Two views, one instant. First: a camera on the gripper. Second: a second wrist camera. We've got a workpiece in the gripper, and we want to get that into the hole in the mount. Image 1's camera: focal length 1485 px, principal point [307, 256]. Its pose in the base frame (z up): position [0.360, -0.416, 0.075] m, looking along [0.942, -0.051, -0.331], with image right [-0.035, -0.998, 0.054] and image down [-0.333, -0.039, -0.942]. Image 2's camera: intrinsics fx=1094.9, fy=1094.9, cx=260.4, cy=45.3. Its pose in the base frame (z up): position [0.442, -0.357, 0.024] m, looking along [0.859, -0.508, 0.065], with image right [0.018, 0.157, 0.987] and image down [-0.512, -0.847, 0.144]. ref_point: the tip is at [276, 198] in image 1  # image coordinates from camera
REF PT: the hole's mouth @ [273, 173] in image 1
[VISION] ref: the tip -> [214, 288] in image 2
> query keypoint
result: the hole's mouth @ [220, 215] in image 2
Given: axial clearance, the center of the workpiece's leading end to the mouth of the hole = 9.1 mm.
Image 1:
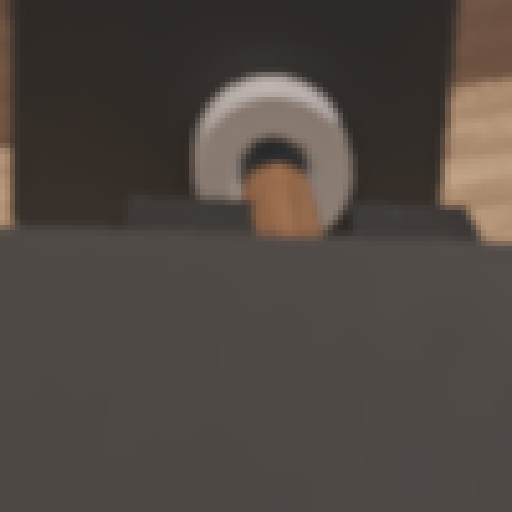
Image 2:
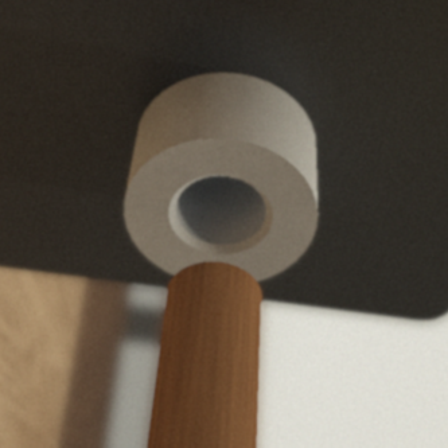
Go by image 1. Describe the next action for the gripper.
It's lined up and straight, so guide it straight in.
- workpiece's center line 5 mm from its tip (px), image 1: [279, 213]
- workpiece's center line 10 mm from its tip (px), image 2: [207, 385]
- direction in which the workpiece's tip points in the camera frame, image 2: [0.02, -0.54, 0.84]
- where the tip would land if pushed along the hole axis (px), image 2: [220, 214]
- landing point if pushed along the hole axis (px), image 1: [272, 173]
